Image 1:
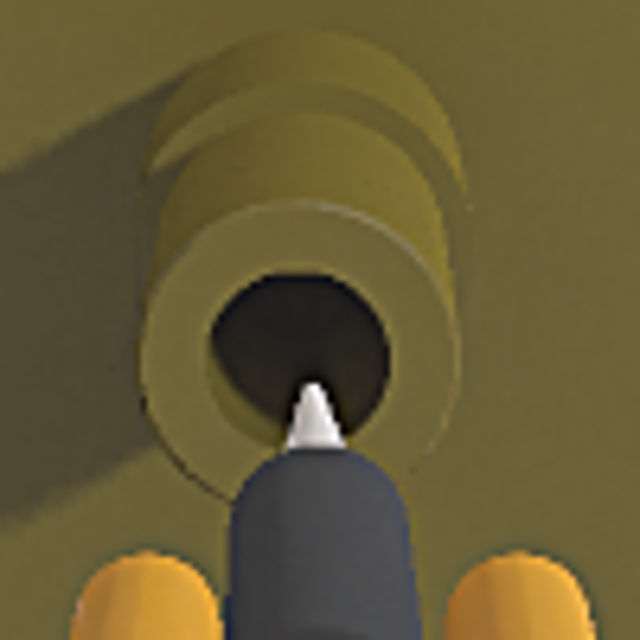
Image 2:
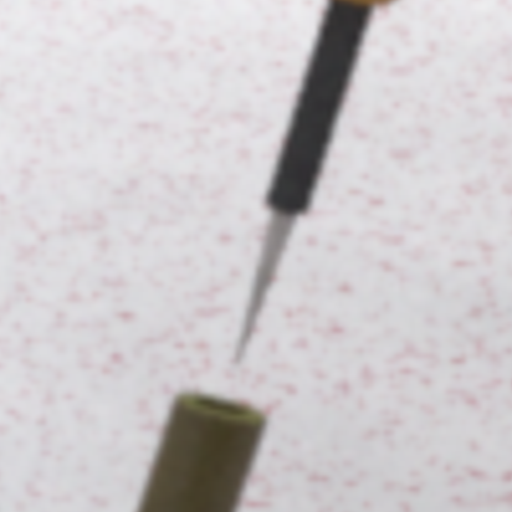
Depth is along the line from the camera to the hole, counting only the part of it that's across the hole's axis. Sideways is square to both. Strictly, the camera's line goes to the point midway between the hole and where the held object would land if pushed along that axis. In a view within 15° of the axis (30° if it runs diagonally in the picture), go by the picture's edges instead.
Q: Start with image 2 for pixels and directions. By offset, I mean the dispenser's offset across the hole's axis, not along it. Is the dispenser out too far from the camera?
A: Yes
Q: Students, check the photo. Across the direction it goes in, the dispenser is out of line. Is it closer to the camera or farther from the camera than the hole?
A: Farther
